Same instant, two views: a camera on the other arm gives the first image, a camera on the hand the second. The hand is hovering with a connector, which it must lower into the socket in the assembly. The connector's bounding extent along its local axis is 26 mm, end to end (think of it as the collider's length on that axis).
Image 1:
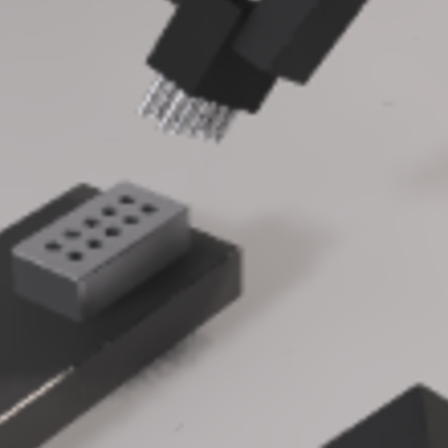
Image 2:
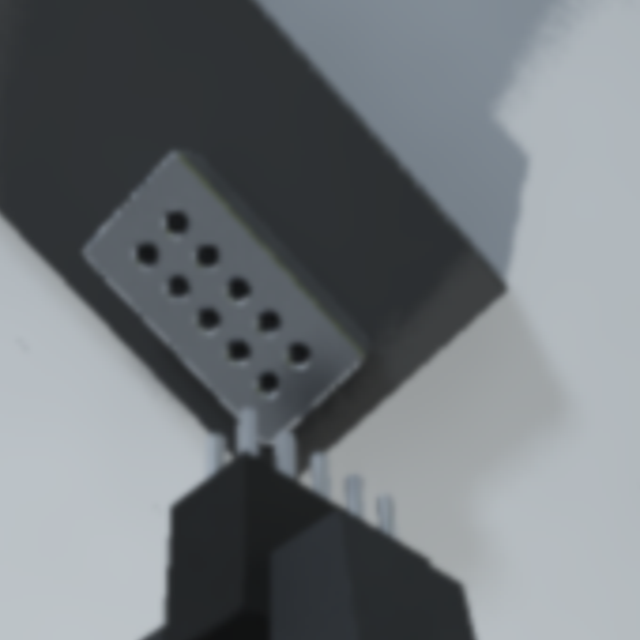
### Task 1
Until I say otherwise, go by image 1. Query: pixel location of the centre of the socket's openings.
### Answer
[102, 226]
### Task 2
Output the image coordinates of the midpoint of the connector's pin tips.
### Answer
[179, 127]
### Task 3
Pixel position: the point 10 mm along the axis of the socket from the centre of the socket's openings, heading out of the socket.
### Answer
[99, 178]
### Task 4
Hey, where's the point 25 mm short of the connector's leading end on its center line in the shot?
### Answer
[250, 10]
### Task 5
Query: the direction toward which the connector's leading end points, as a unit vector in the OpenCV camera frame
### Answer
[-0.54, 0.80, 0.27]
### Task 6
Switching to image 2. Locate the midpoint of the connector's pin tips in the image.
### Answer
[303, 471]
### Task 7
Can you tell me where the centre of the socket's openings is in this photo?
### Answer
[222, 304]
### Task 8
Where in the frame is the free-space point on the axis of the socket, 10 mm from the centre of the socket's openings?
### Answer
[201, 316]
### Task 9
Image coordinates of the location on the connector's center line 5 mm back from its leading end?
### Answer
[304, 507]
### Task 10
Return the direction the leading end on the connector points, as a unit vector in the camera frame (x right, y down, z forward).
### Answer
[-0.03, -0.79, 0.61]
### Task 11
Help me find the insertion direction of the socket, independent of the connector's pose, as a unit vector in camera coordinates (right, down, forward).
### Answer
[0.16, -0.32, 0.93]
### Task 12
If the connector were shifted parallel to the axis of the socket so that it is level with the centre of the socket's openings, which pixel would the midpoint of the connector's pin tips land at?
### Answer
[320, 441]
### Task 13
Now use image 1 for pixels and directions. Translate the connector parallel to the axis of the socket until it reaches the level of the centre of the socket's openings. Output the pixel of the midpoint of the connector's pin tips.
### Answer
[180, 188]
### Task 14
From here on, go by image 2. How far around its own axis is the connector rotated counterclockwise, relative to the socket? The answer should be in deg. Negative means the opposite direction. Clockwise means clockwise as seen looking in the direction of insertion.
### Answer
0
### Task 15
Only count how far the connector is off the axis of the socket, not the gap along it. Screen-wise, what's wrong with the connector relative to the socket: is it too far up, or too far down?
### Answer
It's too far down on the screen.
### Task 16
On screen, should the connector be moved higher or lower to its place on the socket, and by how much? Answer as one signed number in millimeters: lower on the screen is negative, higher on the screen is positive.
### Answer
+15.8 mm
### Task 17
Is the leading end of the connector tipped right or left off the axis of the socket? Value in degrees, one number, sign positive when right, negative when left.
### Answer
-9
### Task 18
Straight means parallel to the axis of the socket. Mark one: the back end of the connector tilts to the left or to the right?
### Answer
right
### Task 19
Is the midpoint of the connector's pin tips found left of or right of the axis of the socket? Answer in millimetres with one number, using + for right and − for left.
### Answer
11.6
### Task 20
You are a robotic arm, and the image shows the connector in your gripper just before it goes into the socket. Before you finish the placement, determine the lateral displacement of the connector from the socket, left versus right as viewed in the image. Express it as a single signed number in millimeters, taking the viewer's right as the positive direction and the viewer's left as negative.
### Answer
+11.6 mm
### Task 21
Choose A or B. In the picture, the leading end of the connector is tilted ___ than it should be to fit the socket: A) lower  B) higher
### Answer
B
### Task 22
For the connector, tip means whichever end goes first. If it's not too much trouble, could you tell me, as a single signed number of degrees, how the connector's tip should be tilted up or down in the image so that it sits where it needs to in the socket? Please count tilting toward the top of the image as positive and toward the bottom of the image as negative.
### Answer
-33°
